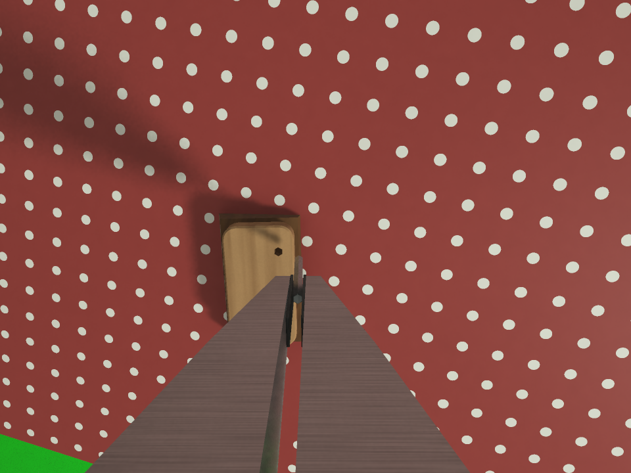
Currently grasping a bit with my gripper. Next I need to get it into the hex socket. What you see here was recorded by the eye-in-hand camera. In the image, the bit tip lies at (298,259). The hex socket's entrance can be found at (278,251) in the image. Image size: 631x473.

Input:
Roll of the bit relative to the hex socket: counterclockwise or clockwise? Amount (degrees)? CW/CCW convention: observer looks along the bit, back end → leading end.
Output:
Hard to tell from this view: probably between 21° clockwise and 8° counterclockwise. A closer look or another angle would help.

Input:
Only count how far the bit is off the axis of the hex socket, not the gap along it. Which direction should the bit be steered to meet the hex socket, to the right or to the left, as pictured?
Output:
It should be steered to the left.

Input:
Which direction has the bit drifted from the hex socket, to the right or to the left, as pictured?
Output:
It has drifted to the right.

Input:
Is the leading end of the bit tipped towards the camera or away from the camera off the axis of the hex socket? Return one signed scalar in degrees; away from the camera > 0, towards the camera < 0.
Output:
-1

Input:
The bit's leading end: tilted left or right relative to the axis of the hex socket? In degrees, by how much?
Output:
Left, 1°
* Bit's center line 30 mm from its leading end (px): (298,288)
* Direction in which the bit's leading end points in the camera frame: [-0.03, -0.28, 0.96]
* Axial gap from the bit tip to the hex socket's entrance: 10.6 mm
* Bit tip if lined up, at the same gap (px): (276,259)
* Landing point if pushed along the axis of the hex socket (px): (299,251)
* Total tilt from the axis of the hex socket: 2°
